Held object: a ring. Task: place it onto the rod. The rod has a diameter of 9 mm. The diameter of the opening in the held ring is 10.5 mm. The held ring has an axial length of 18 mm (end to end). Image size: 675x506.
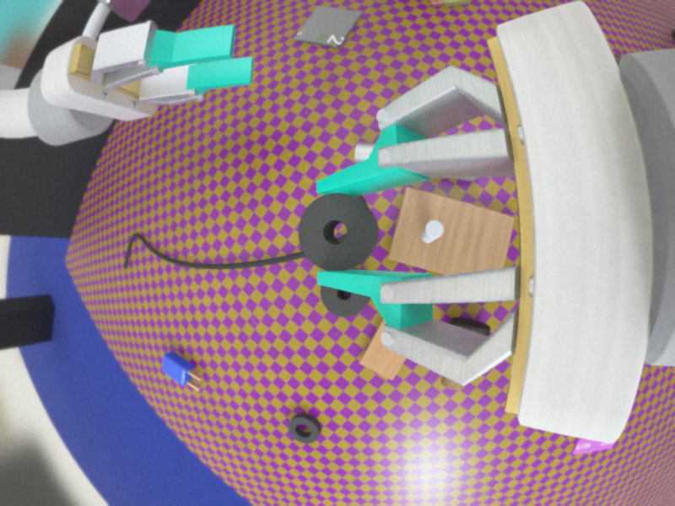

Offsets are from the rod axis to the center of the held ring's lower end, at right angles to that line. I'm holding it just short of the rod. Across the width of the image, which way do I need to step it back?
To the right.
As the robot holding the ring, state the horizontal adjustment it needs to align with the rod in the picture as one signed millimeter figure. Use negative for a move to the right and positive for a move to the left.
-43.6 mm
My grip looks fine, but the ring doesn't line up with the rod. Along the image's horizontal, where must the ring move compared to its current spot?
To the right of it.
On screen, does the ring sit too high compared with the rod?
No
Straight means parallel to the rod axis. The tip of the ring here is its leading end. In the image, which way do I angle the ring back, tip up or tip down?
Tip down
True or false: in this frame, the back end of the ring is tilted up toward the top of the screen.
False
